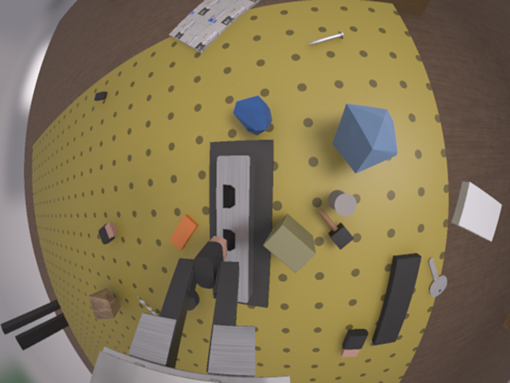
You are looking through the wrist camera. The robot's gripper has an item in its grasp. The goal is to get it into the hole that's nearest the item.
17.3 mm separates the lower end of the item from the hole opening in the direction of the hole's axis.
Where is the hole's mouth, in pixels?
[229, 240]
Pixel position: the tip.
[220, 247]
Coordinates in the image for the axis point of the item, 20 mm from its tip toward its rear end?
[213, 258]
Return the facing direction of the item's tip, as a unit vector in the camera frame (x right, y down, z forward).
[0.13, -0.20, 0.97]
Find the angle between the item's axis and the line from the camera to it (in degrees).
32
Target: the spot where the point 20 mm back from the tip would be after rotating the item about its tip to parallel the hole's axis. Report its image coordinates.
[210, 255]
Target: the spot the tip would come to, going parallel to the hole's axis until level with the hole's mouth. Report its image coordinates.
[228, 241]
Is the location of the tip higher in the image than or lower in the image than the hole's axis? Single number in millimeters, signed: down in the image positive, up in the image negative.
1.0
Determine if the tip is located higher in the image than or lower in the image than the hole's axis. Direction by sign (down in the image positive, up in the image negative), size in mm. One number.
1.0
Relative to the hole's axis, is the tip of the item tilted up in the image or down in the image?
up
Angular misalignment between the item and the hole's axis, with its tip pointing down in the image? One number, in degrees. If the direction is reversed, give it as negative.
-8
